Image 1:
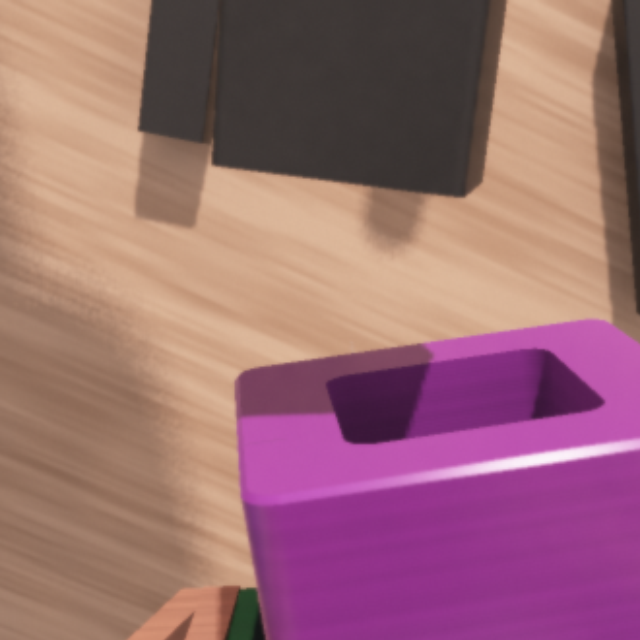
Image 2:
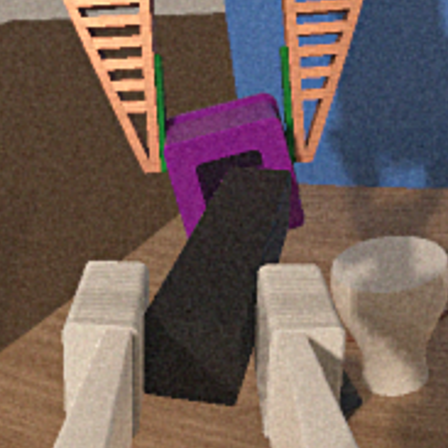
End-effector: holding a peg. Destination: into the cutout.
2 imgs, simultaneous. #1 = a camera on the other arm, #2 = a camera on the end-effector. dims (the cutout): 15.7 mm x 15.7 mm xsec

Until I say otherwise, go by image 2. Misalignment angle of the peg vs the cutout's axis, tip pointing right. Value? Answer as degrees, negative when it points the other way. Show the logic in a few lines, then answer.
Tip at (258, 198)
50 mm back along its center line: (212, 308)
If it were straight, that would be at (282, 293)
The difference has a component of 71.8 px left
At about 6.43 px/mm, that's 71.8 / 6.43 = 11.2 mm
Its back end leans asin(11.2 / 50) = 13° that way, so its tip points right
Answer: 13

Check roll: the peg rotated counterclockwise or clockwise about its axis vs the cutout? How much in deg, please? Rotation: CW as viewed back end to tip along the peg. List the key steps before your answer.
Across its tip, its midline runs from (227, 195) to (290, 200)
Matched to the cutout, that would run from (228, 203) to (289, 192)
So it's rolled about 16° clockwise
Answer: clockwise, 16 deg

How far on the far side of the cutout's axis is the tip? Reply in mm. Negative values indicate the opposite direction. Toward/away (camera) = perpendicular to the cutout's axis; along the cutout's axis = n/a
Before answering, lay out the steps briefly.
Image 2: tip at (258, 198), cutout at (235, 187)
Image 1: tip at (356, 174), cutout at (455, 391)
Let g be the gap along the axis, d the offset away from image 2's camera, and s the offset to the right in image 2
s ≈ 4.6 mm
In image 2 it looks 3.1 mm out along the axis: 0.29 g + 0.96 d - 0.04 s = 3.1
In image 1 it looks 13.0 mm out along the axis: 0.96 g + 0.28 d - 0.03 s = 13.0
Solving: g = 13.9 mm, d = -0.8 mm
Answer: -0.8

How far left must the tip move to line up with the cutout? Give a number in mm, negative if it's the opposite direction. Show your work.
Tip at (258, 198), cutout at (235, 187)
Gap along the axis ≈ 13.9 mm
Pushed straight in, it lands at (254, 180)
Its miss has a component of 20.0 px right
Scale that way ≈ 4.3 px/mm
Offset = 20.0 / 4.3 = 4.7 mm
Answer: 4.7

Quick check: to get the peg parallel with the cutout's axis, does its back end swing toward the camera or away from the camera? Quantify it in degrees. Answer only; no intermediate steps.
toward, 1 deg

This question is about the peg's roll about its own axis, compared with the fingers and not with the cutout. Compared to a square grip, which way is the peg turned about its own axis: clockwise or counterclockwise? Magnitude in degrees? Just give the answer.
0 deg

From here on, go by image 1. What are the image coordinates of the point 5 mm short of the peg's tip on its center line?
(365, 80)

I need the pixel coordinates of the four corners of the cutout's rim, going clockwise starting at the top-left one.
(323, 378), (544, 345), (613, 407), (346, 448)

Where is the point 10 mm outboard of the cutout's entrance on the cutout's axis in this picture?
(440, 230)

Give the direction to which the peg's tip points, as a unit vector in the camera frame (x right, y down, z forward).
[-0.11, 0.91, 0.39]

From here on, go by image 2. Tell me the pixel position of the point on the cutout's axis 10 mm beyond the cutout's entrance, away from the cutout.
(237, 200)

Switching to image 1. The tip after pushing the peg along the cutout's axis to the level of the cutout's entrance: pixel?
(384, 405)

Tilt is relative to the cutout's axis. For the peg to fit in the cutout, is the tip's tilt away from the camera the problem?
No

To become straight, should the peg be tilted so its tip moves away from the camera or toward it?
It should be tilted so its tip moves away from the camera.

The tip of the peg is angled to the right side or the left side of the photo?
It is angled to the left side.

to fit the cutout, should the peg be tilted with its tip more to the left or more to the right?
right
